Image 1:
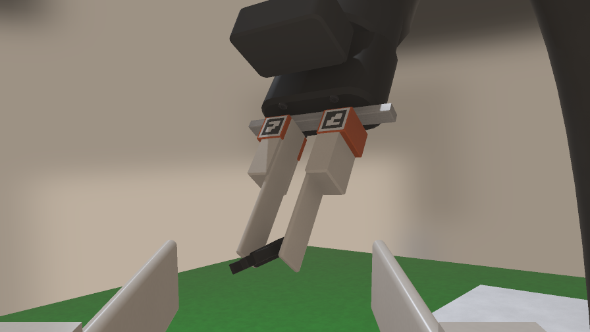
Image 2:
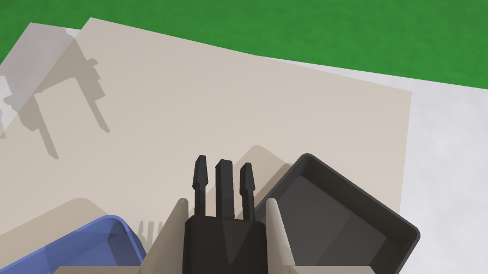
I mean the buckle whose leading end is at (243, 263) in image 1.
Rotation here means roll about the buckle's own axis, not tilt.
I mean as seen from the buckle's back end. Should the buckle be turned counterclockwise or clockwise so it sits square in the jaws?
counterclockwise
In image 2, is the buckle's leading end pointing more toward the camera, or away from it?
away
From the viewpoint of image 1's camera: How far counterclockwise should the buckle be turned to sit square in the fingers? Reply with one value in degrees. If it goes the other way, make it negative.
-24
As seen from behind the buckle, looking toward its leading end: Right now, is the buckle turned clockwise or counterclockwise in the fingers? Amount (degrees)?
clockwise, 24°
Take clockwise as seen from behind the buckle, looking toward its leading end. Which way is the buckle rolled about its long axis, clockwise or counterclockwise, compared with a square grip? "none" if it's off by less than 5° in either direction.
clockwise
